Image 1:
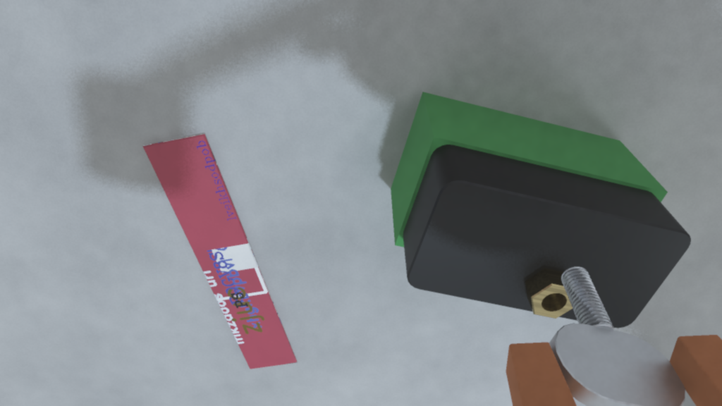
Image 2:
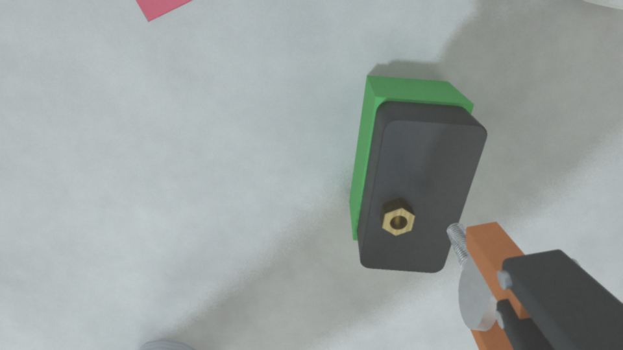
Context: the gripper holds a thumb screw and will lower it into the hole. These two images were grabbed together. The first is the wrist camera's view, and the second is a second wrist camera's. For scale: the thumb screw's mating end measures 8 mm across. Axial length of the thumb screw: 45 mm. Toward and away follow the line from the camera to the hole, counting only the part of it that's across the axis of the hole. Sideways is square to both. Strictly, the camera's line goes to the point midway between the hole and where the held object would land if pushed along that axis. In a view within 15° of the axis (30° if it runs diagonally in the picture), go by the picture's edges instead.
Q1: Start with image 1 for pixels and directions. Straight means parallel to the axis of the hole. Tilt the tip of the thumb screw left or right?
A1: Left
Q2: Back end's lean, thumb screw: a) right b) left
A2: b
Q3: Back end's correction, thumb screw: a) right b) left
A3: a
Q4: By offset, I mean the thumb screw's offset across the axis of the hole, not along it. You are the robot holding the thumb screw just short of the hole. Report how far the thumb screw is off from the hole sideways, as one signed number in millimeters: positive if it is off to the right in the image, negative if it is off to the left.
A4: +9.1 mm
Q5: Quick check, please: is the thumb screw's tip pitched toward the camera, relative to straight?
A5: Yes
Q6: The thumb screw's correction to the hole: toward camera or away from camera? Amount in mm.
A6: Away from camera, 21.2 mm.
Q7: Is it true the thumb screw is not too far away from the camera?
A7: Yes
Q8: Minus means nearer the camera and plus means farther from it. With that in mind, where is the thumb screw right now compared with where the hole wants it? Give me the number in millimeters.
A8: -21.2 mm
